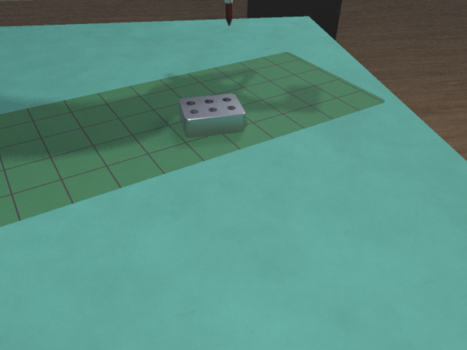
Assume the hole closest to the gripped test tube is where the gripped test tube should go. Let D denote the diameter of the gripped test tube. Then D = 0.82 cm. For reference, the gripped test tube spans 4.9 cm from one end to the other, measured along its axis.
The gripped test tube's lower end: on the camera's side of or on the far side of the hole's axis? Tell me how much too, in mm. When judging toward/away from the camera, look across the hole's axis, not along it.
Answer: Hard to tell from this view: somewhere between 3.0 mm to the camera's side and 9.0 mm to the far side. I'd look again from closer, or from another side.
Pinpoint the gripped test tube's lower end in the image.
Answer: (229, 25)
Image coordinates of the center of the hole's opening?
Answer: (226, 99)
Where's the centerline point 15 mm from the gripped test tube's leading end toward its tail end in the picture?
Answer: (228, 11)
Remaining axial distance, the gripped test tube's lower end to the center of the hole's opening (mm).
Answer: 86.3 mm
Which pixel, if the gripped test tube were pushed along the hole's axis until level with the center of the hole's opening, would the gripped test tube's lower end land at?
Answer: (228, 100)
